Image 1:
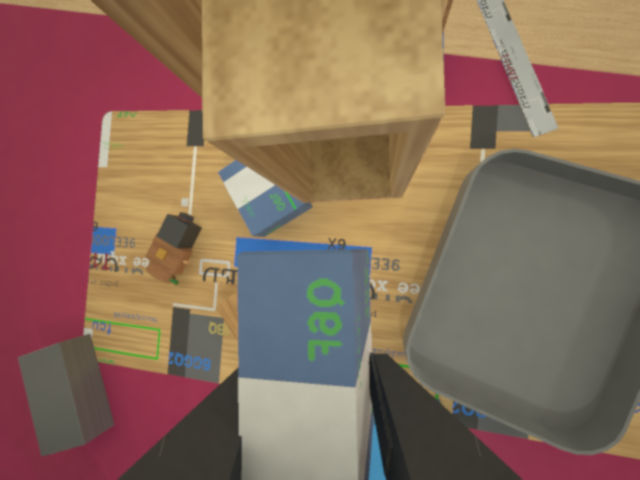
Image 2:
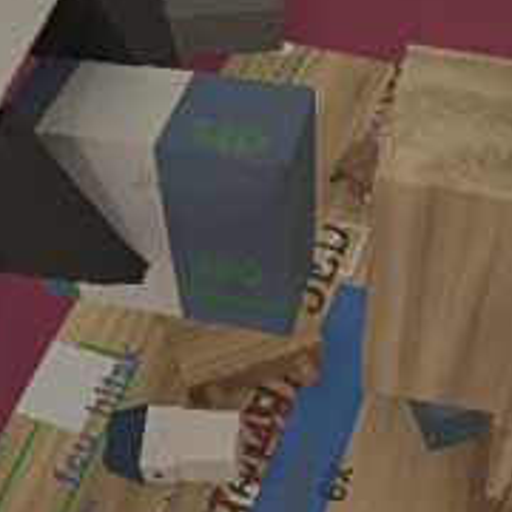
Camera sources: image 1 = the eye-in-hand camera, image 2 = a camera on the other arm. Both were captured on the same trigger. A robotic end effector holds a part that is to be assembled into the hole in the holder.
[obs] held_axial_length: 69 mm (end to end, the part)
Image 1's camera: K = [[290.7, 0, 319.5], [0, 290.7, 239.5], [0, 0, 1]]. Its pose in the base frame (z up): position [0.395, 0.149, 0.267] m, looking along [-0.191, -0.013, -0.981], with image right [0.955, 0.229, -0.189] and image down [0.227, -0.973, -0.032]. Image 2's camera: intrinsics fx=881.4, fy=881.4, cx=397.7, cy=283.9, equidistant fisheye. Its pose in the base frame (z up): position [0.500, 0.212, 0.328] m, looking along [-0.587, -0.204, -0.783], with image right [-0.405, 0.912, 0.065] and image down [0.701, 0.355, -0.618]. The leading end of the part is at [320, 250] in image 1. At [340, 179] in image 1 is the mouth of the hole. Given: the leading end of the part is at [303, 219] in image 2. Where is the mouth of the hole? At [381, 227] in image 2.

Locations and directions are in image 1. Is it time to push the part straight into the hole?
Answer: Not yet. Roll the part 2° clockwise, as seen from its rear end. Shift the part 0.63 cm right and 1.15 cm toward the camera. Then push it straight in.
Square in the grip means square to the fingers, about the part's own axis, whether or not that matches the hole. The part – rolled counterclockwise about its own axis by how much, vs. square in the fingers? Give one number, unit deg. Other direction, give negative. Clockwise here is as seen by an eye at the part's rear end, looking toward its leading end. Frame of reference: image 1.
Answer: 13
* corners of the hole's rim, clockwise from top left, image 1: [241, 147], [408, 131], [390, 196], [311, 200]
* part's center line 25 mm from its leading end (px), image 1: [322, 330]
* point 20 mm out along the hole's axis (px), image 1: [342, 251]
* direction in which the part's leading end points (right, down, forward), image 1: [-0.02, -1.00, 0.04]
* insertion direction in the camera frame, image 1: [-0.02, -1.00, 0.04]
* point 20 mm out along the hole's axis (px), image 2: [291, 213]
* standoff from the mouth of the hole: 1.94 cm
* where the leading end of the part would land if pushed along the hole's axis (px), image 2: [385, 232]
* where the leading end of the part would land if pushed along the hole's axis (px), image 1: [319, 189]
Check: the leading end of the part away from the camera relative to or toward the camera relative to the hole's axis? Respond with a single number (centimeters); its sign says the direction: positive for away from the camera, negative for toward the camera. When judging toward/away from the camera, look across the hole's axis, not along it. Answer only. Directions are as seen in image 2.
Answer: 1.31
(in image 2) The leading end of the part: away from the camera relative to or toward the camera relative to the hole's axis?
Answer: away
